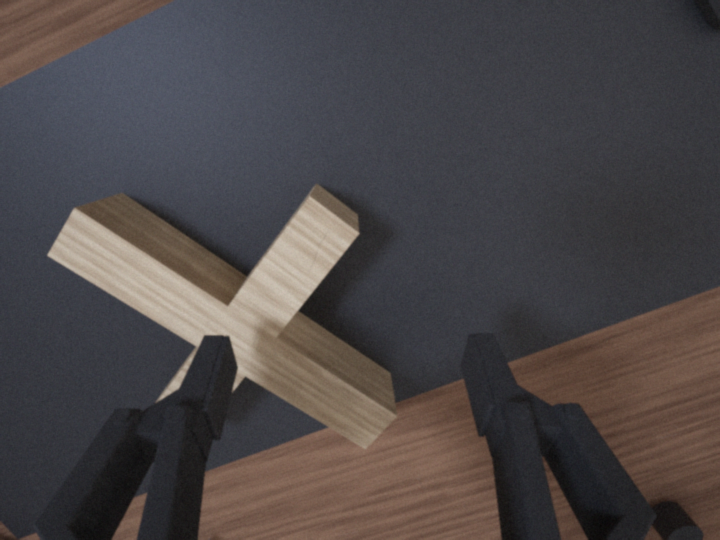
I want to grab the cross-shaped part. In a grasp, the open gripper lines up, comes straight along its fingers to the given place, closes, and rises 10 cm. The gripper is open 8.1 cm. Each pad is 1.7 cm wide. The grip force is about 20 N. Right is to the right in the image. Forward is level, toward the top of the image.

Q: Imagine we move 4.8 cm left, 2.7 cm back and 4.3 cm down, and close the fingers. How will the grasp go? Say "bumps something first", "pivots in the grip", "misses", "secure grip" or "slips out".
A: bumps something first

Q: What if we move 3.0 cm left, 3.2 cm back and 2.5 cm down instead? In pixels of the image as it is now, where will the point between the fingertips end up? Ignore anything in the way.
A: [280, 386]

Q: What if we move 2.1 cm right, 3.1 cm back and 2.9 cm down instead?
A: [397, 377]

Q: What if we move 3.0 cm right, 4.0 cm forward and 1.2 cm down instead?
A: [435, 231]

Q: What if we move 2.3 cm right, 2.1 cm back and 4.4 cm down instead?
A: [398, 341]

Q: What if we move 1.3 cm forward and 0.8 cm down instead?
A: [348, 306]

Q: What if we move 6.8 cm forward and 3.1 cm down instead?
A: [348, 144]

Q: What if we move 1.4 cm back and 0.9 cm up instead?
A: [350, 399]
